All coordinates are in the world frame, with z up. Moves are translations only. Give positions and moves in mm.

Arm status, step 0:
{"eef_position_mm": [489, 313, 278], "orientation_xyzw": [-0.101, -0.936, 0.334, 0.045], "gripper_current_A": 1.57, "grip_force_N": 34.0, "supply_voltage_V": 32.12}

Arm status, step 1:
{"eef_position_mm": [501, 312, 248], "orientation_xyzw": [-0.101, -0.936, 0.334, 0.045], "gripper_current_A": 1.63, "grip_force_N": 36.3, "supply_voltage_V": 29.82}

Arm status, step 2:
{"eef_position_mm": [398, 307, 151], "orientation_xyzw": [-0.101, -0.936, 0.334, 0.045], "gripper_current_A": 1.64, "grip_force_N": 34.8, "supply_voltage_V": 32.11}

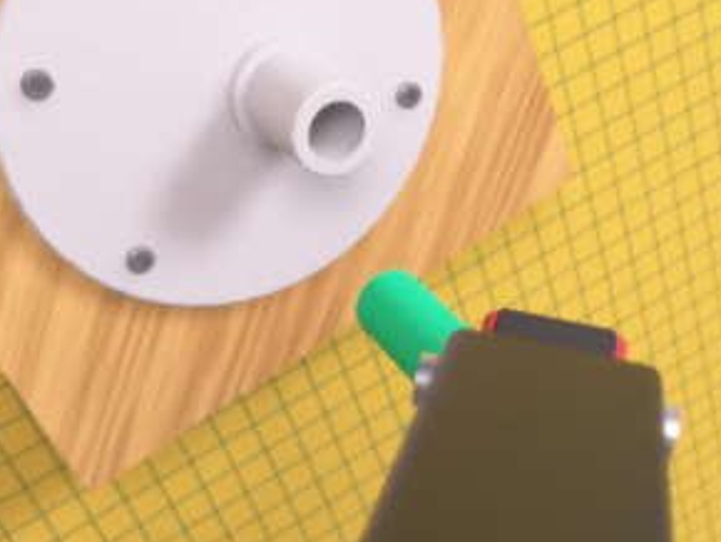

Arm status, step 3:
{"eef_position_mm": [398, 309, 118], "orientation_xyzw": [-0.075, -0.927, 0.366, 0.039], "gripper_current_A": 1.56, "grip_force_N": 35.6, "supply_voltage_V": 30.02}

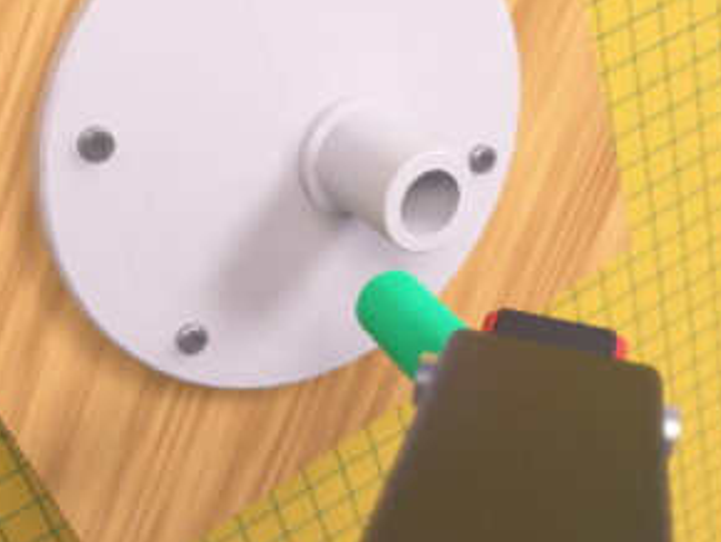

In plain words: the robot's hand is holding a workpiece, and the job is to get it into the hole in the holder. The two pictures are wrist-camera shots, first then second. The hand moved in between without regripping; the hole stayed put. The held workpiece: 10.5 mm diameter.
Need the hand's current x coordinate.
398 mm
